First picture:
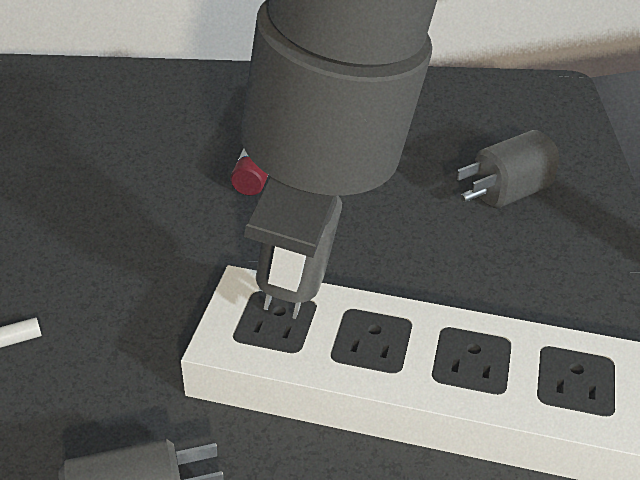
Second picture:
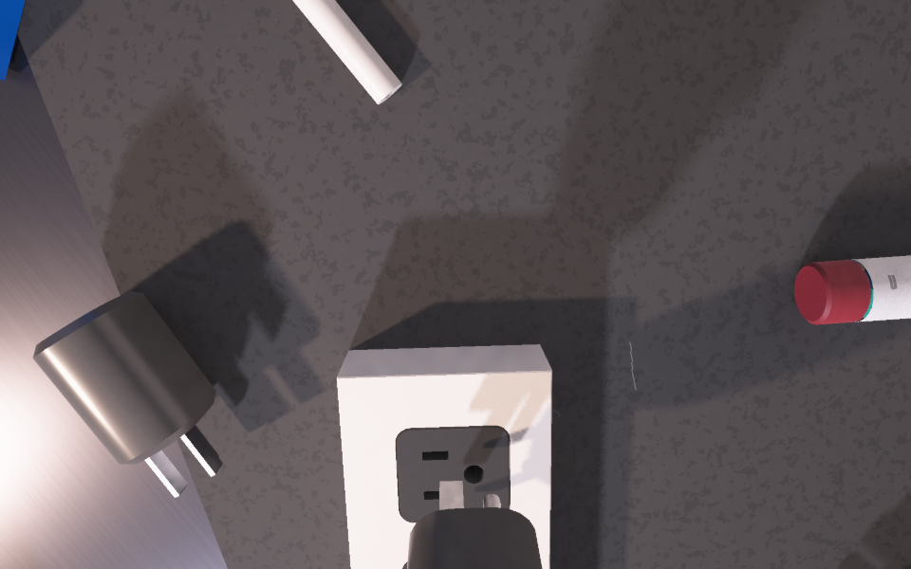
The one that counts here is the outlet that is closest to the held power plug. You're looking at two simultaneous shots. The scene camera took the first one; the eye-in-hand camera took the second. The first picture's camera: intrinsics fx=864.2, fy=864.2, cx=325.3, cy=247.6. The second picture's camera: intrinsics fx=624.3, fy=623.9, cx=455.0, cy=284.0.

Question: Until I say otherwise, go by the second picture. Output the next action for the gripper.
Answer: Swing the held power plug's tail end 9 degrees nearer to the camera, pivoting on its tip. Move the held power plug 0.0043 m to the left and 0.0031 m nearer to the camera. Then guide it straight in.
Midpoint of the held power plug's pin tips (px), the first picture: x=284, y=301
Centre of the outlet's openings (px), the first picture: x=275, y=320
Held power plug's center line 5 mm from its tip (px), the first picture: x=286, y=293
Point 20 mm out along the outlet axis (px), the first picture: x=274, y=287
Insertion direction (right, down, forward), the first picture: [-0.02, 0.75, 0.66]
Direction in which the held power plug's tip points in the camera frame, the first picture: [-0.18, 0.71, 0.68]
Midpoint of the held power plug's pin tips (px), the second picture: x=470, y=500
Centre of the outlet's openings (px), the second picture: x=453, y=475
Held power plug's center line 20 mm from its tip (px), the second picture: x=473, y=556
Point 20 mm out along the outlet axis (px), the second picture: x=455, y=515
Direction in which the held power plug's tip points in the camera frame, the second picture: [-0.02, -0.38, 0.92]
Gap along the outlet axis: 0.0083 m
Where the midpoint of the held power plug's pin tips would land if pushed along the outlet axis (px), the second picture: x=468, y=483
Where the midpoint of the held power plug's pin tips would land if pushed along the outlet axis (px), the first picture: x=285, y=314
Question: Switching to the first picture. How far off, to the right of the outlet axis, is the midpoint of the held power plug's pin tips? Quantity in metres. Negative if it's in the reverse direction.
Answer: 0.0041
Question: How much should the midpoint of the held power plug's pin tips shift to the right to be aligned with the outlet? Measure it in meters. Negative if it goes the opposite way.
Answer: -0.0041
